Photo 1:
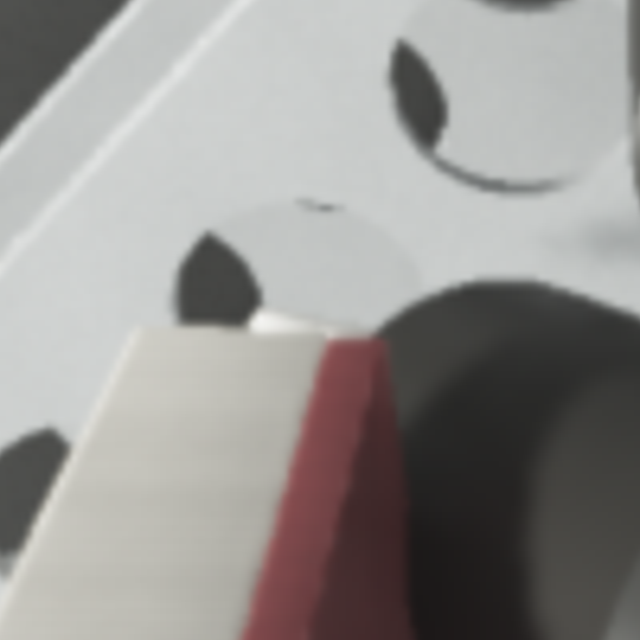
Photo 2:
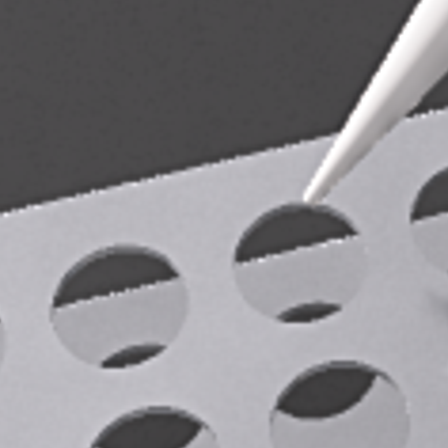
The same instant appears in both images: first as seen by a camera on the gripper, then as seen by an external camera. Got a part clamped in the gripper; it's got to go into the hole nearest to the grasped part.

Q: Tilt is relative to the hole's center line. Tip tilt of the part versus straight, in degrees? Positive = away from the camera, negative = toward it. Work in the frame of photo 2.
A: -4.6°
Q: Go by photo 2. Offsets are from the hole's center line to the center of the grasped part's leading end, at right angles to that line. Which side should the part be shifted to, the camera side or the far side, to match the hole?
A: The camera side, 4 mm.
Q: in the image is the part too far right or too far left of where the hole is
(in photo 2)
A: too far right
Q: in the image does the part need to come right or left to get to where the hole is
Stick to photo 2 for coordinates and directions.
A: left
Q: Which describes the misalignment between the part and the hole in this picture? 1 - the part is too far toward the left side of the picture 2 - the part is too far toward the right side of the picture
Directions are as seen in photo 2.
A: 2
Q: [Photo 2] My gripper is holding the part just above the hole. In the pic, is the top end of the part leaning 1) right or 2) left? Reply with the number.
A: 1
